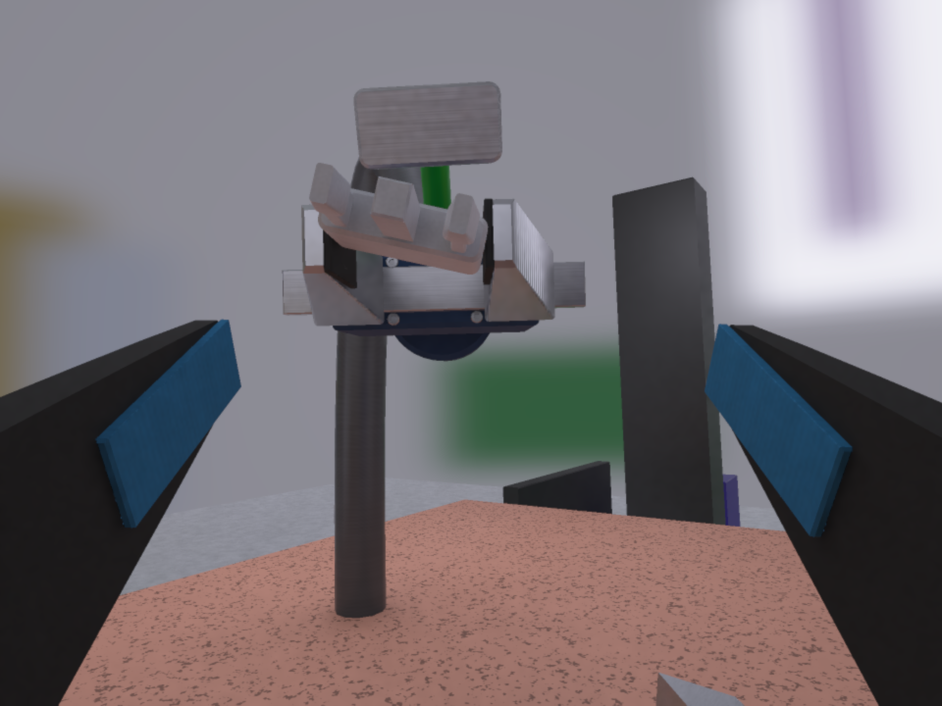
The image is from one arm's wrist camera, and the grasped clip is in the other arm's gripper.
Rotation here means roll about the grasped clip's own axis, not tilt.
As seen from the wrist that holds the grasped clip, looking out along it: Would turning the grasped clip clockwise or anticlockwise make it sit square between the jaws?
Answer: clockwise
